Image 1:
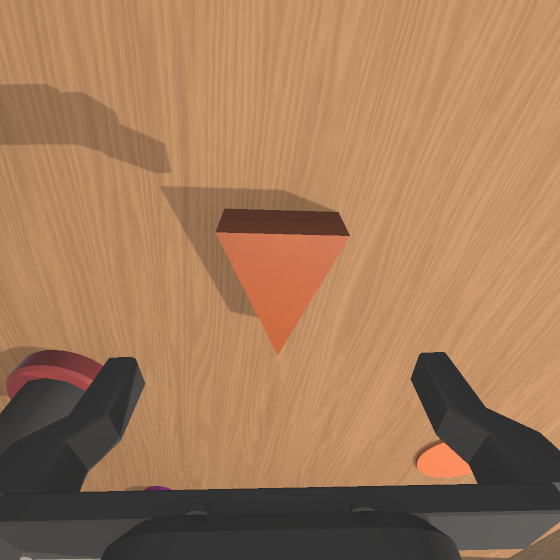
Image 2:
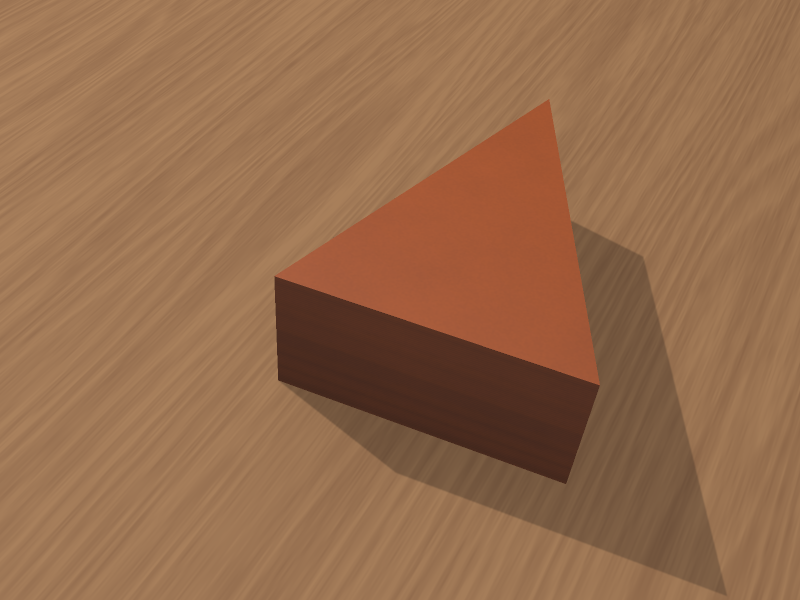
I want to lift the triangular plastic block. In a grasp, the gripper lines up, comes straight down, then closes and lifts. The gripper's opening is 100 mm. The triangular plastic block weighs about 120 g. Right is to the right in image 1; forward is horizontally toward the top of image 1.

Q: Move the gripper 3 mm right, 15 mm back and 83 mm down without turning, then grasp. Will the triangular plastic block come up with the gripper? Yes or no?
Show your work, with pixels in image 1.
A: Open fingertips: (201, 280) and (362, 278)
Their height above the table: 34 mm
Way in: clear.
The fingers overlap it by 3 mm from their tips.
Width at the pads: 55 mm
Once gripped, the pads press on it about 20° from head-on.
Weight: about 120 g
Center of mass: (280, 266), 1 mm horizontally from the middle of where it's gripped
The pads can hold that.
Answer: Yes
